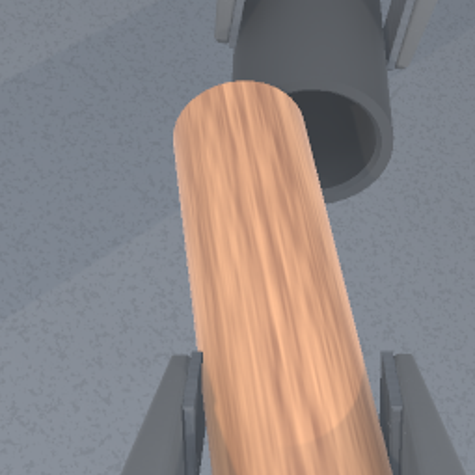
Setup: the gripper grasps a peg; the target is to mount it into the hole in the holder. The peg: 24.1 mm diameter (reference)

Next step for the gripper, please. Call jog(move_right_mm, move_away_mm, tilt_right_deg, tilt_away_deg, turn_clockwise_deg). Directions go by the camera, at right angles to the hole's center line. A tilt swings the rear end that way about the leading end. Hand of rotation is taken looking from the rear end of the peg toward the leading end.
jog(13.5, 6.2, -8, 3, 0)

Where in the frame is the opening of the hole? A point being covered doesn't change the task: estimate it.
(311, 145)

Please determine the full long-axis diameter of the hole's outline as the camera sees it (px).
130

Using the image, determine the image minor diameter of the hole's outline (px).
99

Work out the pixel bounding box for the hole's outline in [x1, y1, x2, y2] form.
[246, 93, 376, 193]

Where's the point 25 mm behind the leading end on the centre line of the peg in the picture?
(254, 222)

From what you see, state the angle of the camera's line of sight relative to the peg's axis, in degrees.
38

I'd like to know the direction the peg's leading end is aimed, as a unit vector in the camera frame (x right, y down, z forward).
[-0.12, -0.70, 0.71]

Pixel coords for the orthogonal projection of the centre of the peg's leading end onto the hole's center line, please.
(311, 157)

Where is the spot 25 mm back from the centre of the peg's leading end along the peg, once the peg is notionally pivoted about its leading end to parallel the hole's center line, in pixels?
(234, 227)

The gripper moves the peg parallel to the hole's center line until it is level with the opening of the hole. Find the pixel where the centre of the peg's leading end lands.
(238, 119)
